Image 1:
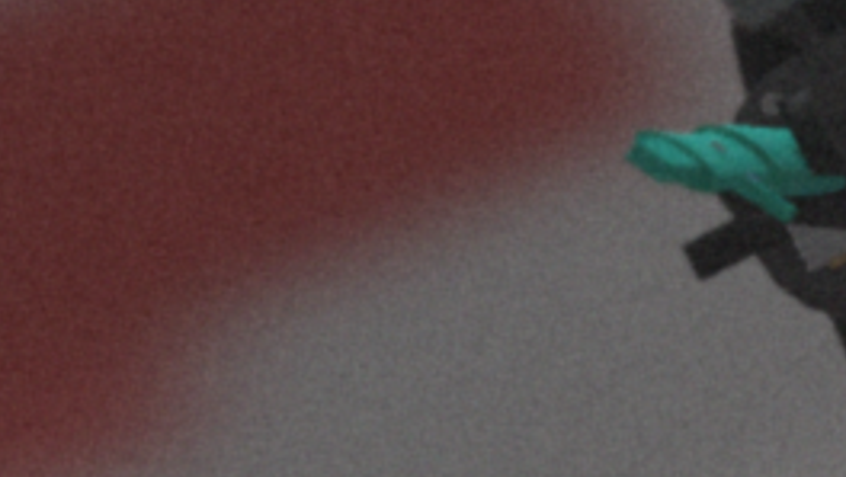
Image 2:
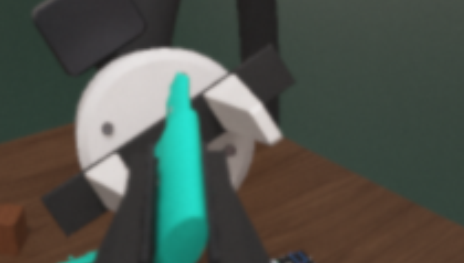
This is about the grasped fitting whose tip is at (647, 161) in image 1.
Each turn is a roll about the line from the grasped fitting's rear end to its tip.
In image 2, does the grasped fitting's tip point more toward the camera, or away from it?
Away
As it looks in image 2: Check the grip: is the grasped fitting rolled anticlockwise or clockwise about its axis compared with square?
Clockwise
